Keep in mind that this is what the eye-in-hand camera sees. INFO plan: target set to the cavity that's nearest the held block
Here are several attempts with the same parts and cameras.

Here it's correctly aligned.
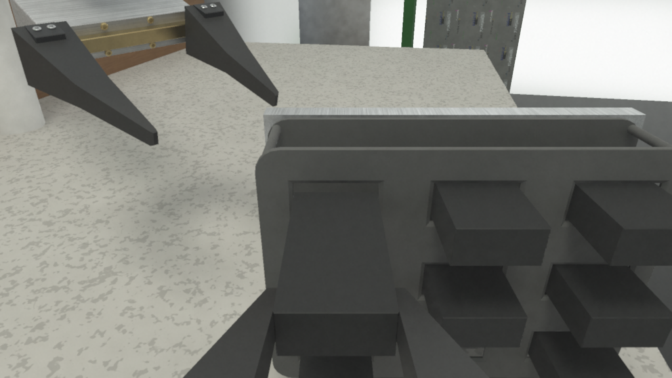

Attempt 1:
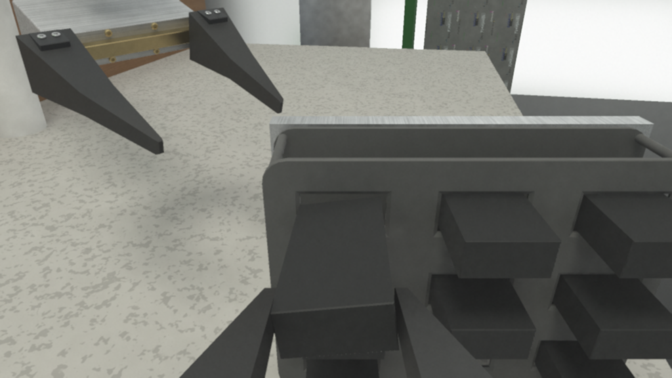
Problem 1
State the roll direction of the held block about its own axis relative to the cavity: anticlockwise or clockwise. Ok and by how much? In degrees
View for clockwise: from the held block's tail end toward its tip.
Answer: 8° anticlockwise

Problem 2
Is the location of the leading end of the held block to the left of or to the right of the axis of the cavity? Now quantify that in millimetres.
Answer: 0.5 mm left

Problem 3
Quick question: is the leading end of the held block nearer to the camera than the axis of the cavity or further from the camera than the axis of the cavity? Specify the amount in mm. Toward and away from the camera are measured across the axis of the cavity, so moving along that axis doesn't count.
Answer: 0.6 mm further

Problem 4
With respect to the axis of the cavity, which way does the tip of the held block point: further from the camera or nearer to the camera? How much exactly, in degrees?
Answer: 4° further
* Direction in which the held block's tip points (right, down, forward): [0.04, -0.39, 0.92]

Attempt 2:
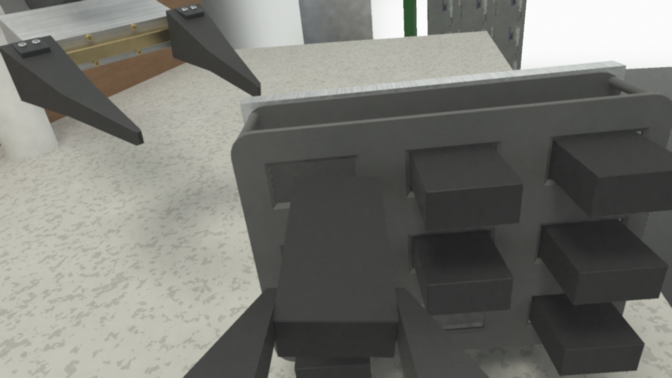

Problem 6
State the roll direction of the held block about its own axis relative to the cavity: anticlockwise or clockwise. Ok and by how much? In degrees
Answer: 6° clockwise

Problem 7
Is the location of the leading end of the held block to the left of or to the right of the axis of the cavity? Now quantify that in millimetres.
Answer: 11.0 mm right

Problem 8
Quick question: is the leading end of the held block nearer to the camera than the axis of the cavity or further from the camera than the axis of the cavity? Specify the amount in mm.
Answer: 1.5 mm nearer

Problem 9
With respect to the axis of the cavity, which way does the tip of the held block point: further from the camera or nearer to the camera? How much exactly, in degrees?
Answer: 8° nearer
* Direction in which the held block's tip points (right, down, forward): [0.01, -0.58, 0.81]

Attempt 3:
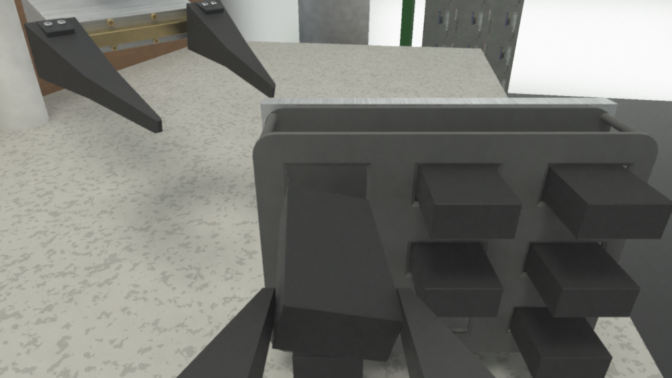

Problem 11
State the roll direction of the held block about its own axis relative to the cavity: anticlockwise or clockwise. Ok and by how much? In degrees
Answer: 14° clockwise

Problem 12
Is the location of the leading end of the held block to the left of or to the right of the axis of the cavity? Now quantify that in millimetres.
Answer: 1.2 mm left

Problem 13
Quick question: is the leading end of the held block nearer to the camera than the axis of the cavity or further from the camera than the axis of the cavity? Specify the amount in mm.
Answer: 0.1 mm further

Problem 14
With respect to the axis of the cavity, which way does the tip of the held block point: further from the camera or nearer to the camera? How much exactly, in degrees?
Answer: 0°
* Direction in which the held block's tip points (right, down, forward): [-0.08, -0.46, 0.88]

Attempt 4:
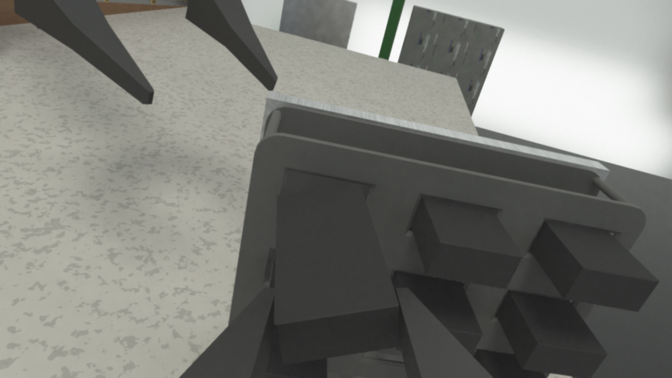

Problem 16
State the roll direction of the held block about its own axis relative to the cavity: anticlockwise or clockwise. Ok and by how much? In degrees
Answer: 19° anticlockwise

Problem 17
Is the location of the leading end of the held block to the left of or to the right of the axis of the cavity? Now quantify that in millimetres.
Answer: 2.2 mm left

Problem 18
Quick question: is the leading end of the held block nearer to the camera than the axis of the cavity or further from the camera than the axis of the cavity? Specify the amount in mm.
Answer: 2.1 mm nearer

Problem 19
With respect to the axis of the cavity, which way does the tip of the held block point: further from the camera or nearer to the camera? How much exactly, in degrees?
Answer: 1° nearer
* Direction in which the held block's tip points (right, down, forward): [-0.10, -0.48, 0.87]

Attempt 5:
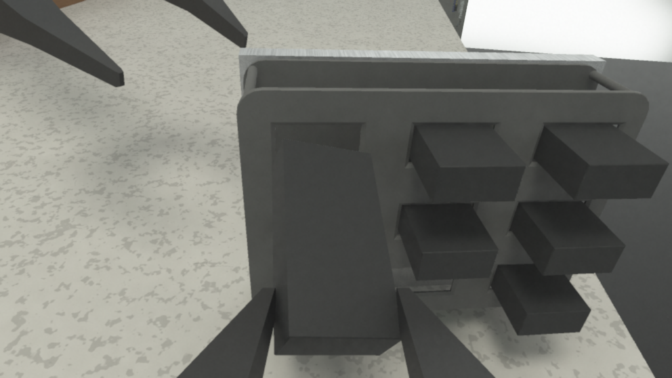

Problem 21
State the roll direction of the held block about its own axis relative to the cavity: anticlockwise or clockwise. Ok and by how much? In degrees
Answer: 15° clockwise

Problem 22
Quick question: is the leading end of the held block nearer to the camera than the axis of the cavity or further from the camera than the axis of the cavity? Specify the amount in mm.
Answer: 6.9 mm nearer

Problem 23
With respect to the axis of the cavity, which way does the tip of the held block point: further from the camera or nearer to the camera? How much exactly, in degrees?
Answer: 21° nearer
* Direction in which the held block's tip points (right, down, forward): [-0.09, -0.81, 0.58]

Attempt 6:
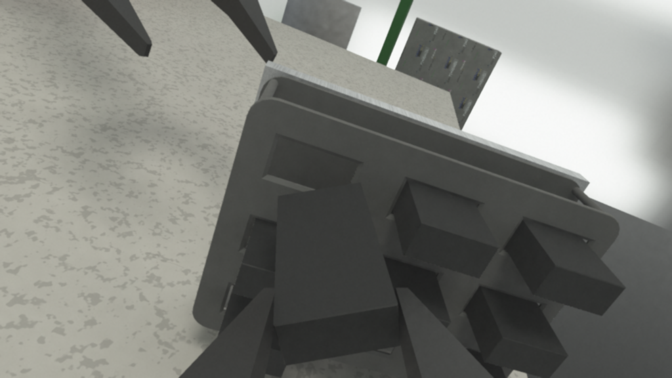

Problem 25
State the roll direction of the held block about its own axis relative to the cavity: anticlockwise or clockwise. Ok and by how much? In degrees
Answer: 28° anticlockwise

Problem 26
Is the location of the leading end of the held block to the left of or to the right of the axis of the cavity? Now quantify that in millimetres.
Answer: 6.1 mm right

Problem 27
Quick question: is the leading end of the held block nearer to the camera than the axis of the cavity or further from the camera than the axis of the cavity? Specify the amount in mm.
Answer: 9.5 mm further

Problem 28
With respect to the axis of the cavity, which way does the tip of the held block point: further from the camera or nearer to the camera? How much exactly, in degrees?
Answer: 1° nearer
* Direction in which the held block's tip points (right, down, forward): [-0.10, -0.49, 0.87]
